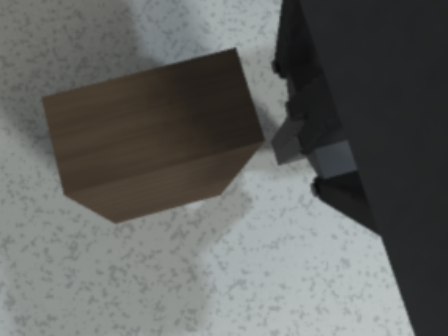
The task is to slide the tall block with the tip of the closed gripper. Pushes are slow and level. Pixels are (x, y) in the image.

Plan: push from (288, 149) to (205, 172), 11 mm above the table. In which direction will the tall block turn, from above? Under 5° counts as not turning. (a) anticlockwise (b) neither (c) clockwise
b

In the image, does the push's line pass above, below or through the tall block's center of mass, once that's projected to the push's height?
Through it

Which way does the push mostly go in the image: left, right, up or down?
left
